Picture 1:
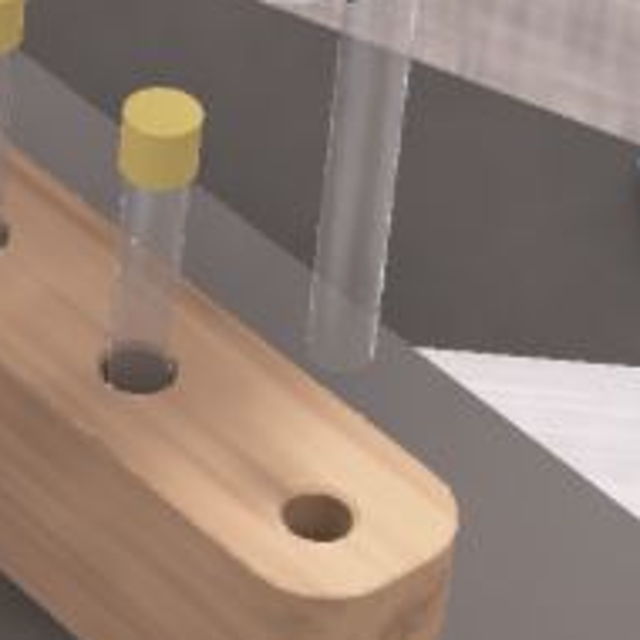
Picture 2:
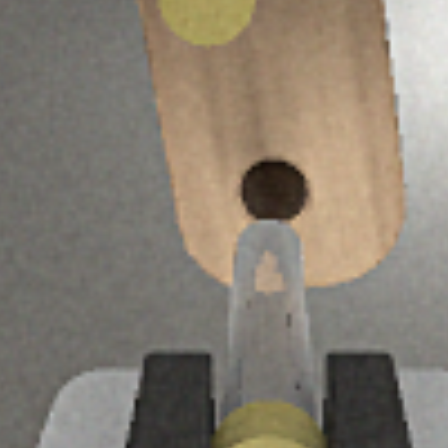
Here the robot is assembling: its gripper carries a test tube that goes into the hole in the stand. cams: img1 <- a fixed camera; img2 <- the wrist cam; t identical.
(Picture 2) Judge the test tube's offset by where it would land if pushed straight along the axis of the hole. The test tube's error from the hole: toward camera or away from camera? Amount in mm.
Toward camera, 0.9 mm.

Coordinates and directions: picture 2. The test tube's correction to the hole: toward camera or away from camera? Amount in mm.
Away from camera, 0.9 mm.

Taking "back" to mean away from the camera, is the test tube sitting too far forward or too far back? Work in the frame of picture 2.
too far forward

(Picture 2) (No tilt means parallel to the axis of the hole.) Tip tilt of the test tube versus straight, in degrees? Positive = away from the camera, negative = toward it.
+5°

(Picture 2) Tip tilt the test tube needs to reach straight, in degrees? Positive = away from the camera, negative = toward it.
-5°

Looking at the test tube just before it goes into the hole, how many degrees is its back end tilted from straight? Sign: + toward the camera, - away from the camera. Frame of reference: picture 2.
+5°

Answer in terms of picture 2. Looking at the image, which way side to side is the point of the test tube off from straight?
Left

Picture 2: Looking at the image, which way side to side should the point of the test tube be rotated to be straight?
Right

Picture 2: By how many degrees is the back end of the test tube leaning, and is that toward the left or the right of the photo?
2°, toward the right.
